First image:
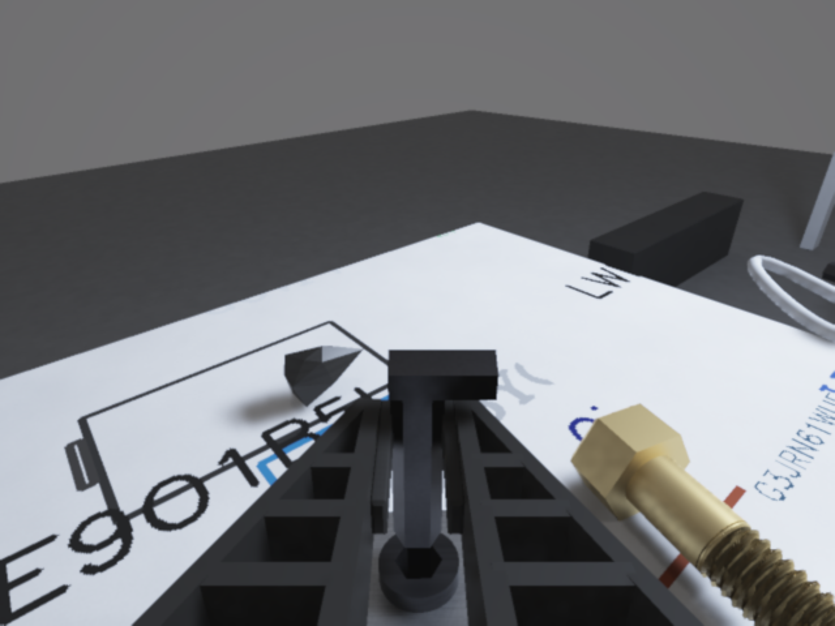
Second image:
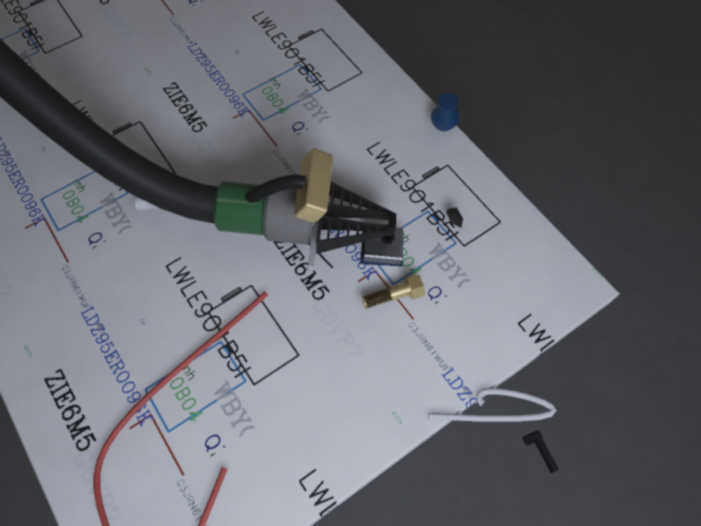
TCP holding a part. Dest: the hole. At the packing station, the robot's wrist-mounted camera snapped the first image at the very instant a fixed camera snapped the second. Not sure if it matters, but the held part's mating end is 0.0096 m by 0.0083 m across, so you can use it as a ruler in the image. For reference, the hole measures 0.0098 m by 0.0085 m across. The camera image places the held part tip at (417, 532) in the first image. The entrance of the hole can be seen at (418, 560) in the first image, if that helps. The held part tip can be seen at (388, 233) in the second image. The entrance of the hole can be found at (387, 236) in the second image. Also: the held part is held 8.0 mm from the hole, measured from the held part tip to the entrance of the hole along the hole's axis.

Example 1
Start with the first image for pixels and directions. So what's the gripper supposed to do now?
It's lined up and straight, so guide it straight in.
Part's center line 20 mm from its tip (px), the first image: (417, 453)
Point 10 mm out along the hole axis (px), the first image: (417, 524)
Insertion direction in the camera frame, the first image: [0.03, 0.90, 0.43]
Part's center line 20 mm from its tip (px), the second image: (390, 225)
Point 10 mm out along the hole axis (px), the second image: (388, 232)
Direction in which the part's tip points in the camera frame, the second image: [-0.06, 0.40, 0.91]
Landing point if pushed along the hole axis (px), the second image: (387, 236)
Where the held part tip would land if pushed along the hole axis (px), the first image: (418, 560)
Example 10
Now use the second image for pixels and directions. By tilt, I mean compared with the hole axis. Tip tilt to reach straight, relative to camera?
2° toward the camera.
